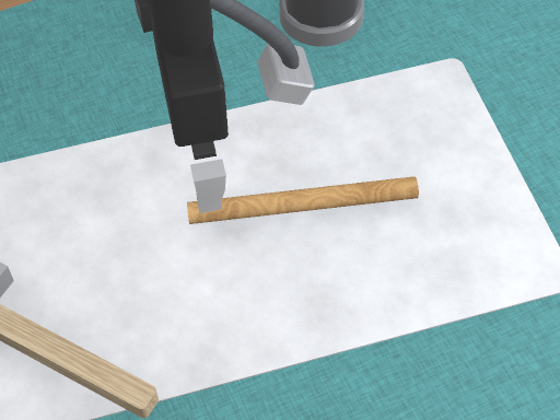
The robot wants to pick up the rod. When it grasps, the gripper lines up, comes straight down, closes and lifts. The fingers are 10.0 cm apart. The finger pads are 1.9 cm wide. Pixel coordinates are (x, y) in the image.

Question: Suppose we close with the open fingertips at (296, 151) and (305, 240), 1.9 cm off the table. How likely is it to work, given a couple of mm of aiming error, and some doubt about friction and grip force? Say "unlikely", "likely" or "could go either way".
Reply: unlikely
